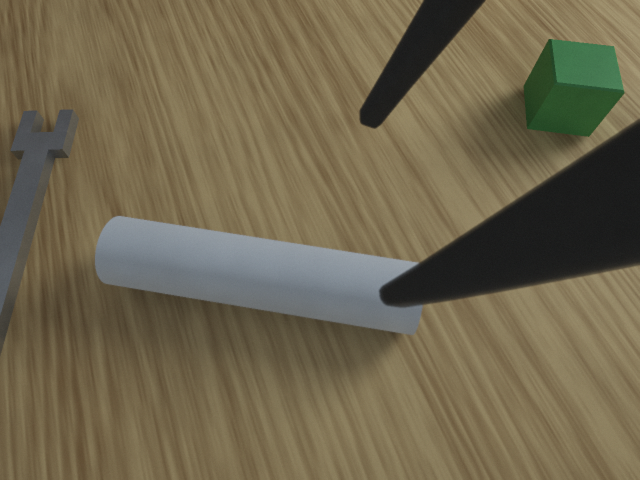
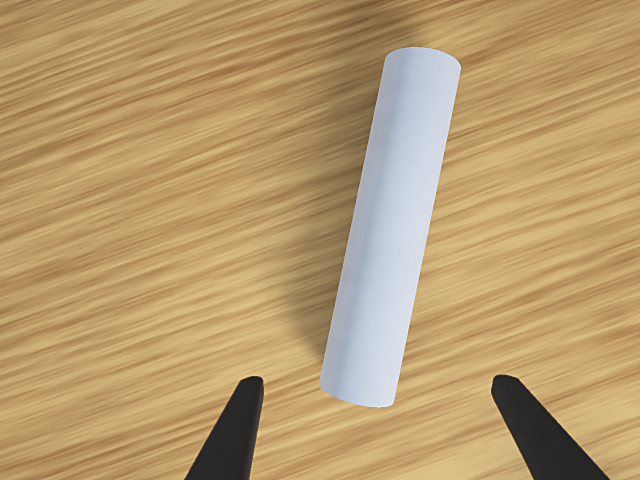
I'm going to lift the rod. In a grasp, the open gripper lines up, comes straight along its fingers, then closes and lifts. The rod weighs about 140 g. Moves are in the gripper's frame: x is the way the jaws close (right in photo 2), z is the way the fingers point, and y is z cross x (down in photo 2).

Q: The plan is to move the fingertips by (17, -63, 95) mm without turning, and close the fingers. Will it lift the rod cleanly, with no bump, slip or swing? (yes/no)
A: no

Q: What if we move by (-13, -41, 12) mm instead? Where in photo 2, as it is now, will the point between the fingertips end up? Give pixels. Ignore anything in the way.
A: (324, 220)

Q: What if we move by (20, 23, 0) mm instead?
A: (448, 451)

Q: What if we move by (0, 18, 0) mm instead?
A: (374, 436)

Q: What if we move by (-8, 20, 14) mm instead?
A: (343, 405)

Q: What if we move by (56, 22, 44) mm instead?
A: (514, 347)

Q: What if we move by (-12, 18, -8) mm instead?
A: (329, 461)

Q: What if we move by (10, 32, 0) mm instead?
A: (407, 473)

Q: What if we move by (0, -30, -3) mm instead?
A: (384, 289)
